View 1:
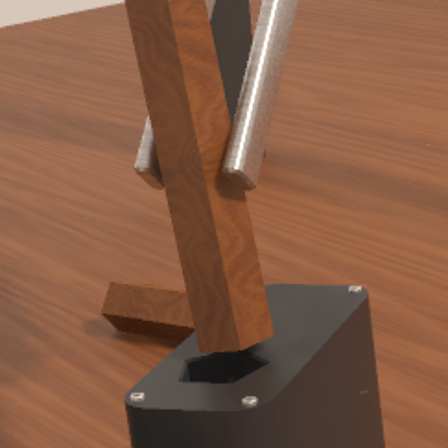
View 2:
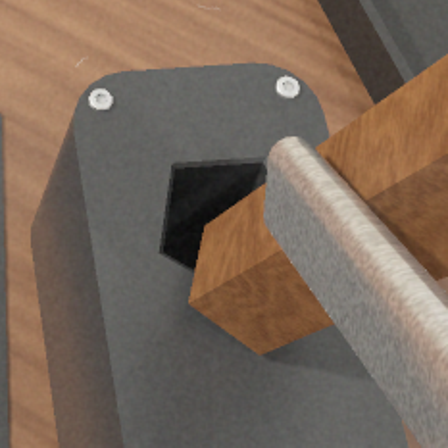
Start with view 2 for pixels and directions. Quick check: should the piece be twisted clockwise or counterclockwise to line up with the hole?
counterclockwise
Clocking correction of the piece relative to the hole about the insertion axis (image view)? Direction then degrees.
CCW 4 deg
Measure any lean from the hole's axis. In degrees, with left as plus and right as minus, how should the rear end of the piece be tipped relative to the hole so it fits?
+7°
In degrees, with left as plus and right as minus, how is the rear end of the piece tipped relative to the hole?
-7°
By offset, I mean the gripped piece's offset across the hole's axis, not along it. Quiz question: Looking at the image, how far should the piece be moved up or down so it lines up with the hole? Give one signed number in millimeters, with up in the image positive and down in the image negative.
+11.2 mm
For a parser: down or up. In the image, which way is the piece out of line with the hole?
down
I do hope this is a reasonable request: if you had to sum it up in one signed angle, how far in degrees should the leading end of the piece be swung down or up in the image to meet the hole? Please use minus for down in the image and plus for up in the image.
-3°
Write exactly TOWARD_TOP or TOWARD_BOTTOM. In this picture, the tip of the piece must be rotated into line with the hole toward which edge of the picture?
TOWARD_BOTTOM
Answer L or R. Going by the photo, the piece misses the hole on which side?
R
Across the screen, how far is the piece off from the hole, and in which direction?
0.7 mm to the right
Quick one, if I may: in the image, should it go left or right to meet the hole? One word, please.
left
